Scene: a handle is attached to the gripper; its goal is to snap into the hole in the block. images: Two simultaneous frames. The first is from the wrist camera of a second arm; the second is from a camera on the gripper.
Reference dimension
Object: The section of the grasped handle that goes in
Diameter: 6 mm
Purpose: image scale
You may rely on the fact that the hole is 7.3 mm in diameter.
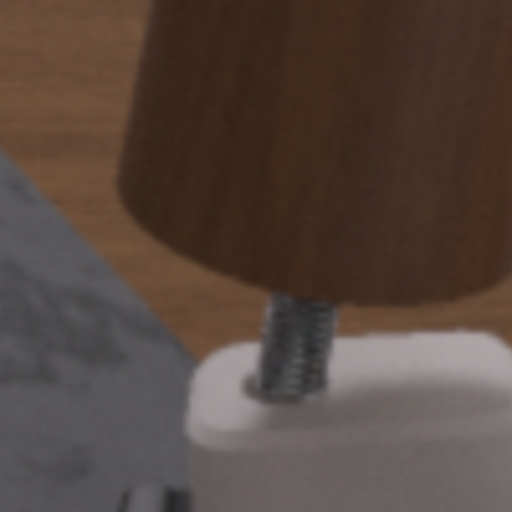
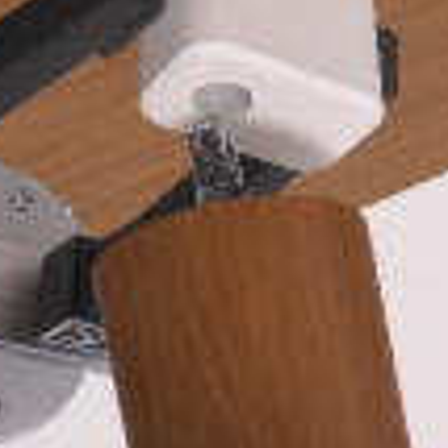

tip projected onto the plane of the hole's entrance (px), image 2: (207, 119)
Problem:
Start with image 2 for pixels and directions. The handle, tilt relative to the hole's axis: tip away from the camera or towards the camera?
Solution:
towards
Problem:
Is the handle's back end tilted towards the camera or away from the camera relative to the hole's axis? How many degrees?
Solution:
away, 10°
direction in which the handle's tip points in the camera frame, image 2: [-0.22, -0.92, 0.33]
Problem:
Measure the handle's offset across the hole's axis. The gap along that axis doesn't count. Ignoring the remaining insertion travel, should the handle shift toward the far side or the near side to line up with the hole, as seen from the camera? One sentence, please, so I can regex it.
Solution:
It should shift toward the near side.
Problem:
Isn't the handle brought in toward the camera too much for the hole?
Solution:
No
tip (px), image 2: (208, 132)
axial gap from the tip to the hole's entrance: 1.9 mm
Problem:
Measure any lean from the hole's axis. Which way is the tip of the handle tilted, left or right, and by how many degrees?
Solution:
Left, 9 degrees
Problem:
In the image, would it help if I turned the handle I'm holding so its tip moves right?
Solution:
Yes
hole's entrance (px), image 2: (221, 102)
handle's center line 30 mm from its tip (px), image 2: (253, 361)
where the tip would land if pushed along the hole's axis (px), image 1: (289, 404)
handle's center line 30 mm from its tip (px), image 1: (355, 45)
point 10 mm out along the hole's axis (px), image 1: (280, 273)
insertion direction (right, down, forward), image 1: [0.02, 0.97, 0.26]
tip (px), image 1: (288, 383)
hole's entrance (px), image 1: (286, 382)
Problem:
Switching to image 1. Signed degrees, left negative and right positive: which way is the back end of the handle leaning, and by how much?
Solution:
+13°
